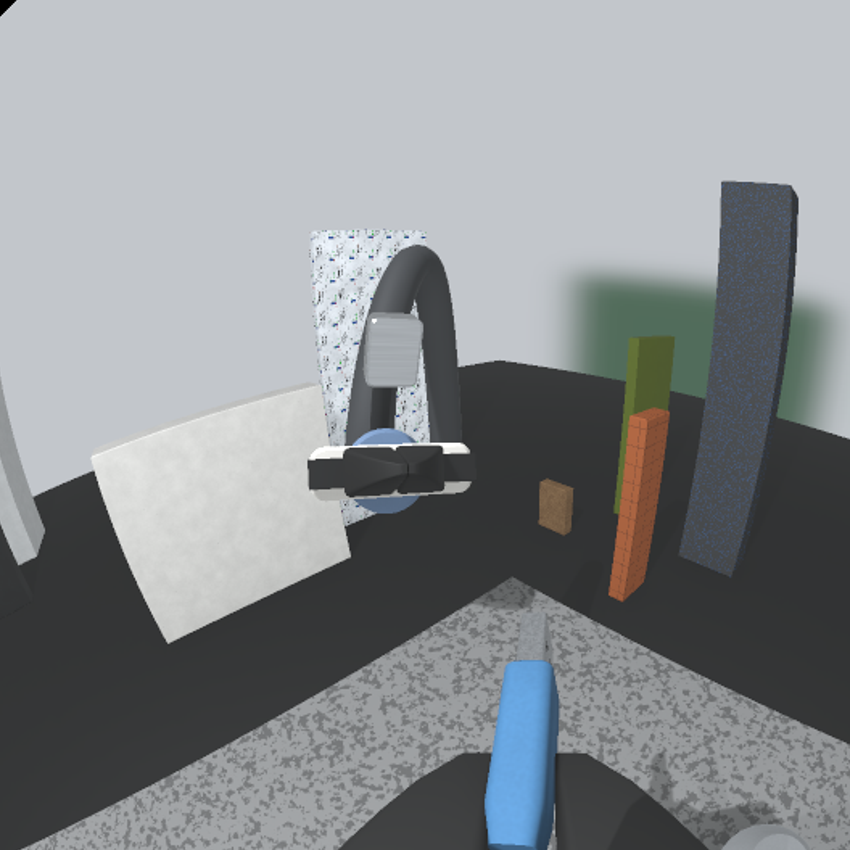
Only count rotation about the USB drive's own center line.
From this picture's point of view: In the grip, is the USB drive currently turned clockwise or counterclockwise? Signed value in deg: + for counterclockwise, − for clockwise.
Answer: 9
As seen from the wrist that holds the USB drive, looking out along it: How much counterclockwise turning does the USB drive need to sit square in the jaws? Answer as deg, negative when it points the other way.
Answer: -9
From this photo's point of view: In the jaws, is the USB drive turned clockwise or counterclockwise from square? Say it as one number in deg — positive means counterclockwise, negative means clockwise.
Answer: 9
